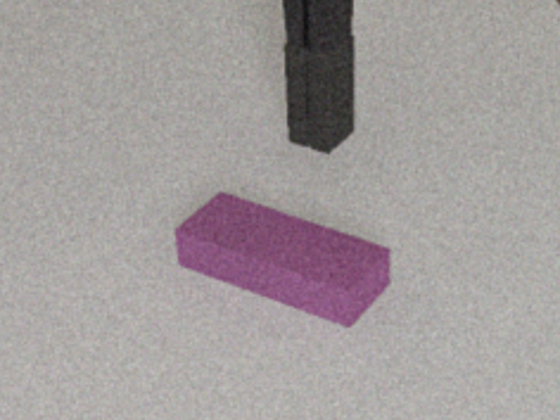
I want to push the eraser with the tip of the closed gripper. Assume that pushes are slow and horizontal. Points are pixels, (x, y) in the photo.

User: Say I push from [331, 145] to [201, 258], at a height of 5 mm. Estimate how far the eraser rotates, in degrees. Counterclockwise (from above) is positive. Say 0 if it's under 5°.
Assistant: 47
